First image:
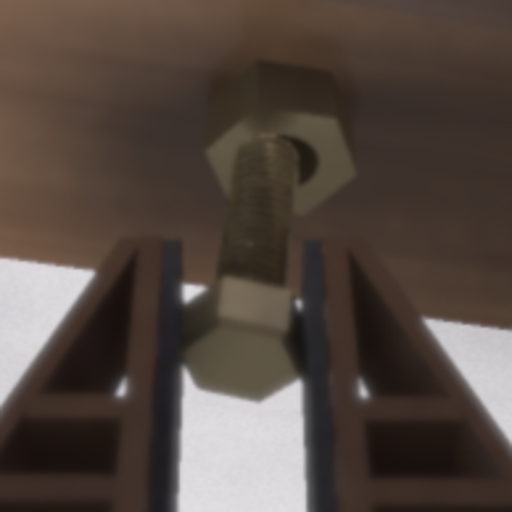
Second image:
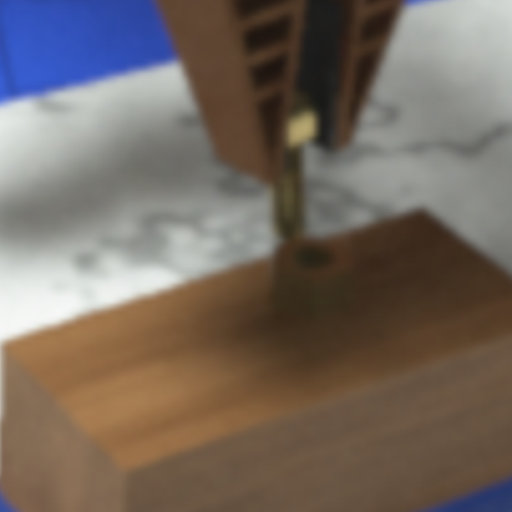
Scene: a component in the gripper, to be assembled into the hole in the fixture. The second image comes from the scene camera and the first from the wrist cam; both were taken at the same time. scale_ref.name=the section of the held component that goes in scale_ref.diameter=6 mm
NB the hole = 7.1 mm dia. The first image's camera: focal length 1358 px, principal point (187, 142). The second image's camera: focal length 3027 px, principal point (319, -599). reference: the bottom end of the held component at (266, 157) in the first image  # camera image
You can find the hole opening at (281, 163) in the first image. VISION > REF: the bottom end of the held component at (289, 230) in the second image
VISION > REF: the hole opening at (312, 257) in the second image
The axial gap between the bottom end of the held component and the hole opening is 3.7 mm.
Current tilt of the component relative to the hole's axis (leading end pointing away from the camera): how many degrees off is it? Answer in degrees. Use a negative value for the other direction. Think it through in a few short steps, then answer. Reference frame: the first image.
If it were straight, the component would be seen about 43° from end-on
It's seen about 43° from end-on
Its rear end leans 43 - 43 = 0°
Answer: 0
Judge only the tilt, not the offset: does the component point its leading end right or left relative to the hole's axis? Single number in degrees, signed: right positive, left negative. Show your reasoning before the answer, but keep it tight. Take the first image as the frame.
Leading end at (266, 157)
20 mm back along its center line: (244, 326)
If it were straight, that would be at (270, 326)
The difference has a component of 25.1 px left
At about 12.51 px/mm, that's 25.1 / 12.51 = 2.0 mm
Its rear end leans asin(2.0 / 20) = 6° that way, so its leading end points right
Answer: 6
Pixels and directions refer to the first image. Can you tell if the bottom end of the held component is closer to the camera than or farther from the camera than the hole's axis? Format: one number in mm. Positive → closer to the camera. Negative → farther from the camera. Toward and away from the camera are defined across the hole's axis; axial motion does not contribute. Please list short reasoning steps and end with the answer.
The first image: leading end at (266, 157), hole at (281, 163)
The second image: leading end at (289, 230), hole at (312, 257)
Let g be the gap along the axis, d the offset away from the first image's camera, and s the offset to the right in the first image
s ≈ -1.4 mm
In the first image it looks -0.5 mm out along the axis: 0.68 g + 0.73 d + 0.01 s = -0.5
In the second image it looks 4.1 mm out along the axis: 0.86 g - 0.34 d + 0.38 s = 4.1
Solving: g = 3.7 mm, d = -4.2 mm
Answer: 4.2
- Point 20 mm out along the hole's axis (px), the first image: (286, 324)
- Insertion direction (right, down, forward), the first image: [0.03, -0.67, 0.74]
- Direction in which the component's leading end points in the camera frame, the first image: [0.13, -0.67, 0.73]
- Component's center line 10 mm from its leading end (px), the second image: (287, 178)
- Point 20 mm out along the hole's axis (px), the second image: (316, 148)
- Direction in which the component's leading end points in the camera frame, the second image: [0.03, 0.94, 0.33]
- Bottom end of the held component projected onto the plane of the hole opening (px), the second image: (288, 250)
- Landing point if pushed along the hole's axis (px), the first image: (266, 130)
